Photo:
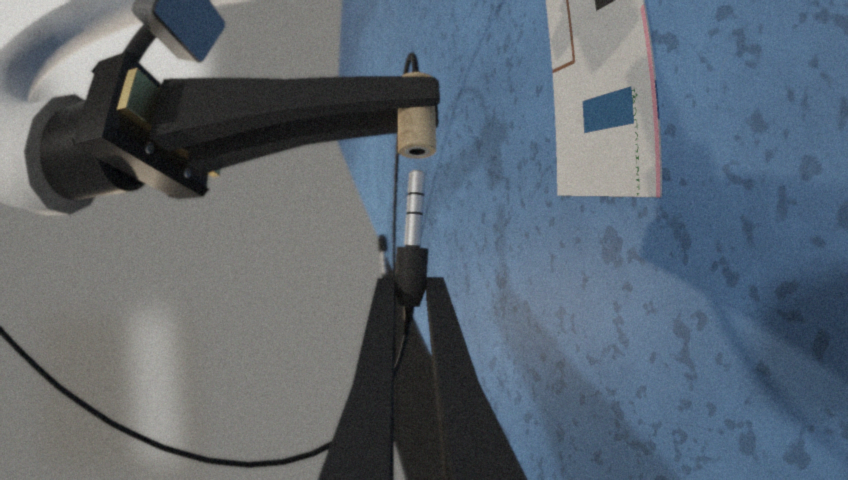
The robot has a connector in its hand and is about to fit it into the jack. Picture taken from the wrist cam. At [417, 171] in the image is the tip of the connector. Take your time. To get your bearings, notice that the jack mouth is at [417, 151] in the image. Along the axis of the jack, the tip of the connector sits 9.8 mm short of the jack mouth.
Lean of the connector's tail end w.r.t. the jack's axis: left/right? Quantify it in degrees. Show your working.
Leading end at [417, 171]
50 mm back along its center line: [409, 300]
If it were straight, that would be at [420, 301]
The difference has a component of 10.7 px left
At about 2.69 px/mm, that's 10.7 / 2.69 = 4.0 mm
Its tail end leans asin(4.0 / 50) = 5° that way, so its leading end points right
Answer: 5 deg left
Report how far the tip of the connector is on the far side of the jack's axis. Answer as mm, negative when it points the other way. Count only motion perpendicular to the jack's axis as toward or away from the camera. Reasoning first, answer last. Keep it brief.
Leading end at [417, 171], jack at [417, 151]
Gap along the axis ≈ 9.8 mm
Pushed straight in, it lands at [417, 148]
Its miss has a component of 3.2 px closer to the camera
Scale that way ≈ 0.98 px/mm
Offset = 3.2 / 0.98 = 3.3 mm
Answer: -3.3
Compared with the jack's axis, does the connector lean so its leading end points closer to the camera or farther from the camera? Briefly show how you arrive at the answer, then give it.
If it were straight, the connector would be seen about 70° from end-on
It's seen about 75° from end-on
Its tail end leans 75 - 70 = 5° farther from the camera, so its leading end points closer to the camera
Answer: closer
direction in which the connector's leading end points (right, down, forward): [0.06, -0.99, 0.10]
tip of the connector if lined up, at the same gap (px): [417, 174]
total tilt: 7 deg
